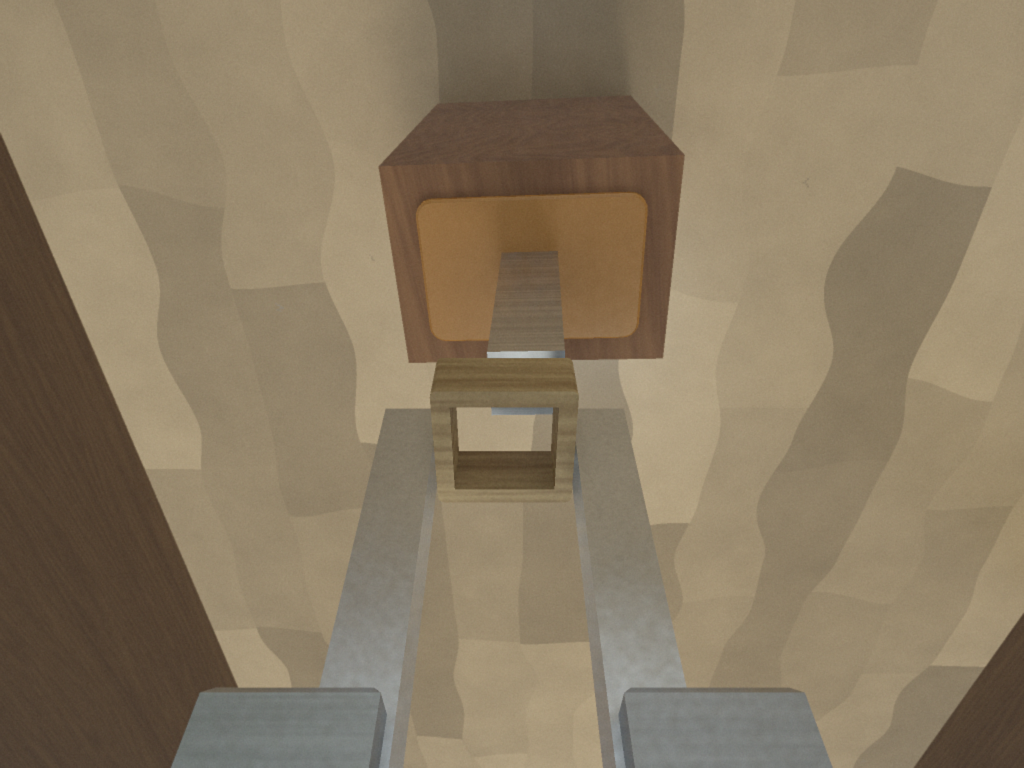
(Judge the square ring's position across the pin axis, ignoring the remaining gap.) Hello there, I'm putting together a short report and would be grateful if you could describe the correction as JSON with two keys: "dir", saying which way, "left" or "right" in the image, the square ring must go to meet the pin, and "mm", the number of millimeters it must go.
{"dir": "right", "mm": 3.9}

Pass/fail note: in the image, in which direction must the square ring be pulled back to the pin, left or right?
Right

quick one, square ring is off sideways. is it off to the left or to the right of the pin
to the left

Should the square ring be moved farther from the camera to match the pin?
No

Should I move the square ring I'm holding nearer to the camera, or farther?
I should move it nearer.

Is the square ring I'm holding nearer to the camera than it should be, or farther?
It's farther than it should be.

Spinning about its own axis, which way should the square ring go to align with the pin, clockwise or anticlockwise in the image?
It should go anticlockwise.

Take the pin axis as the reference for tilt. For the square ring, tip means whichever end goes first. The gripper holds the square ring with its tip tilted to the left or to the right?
The tip is tilted to the left.
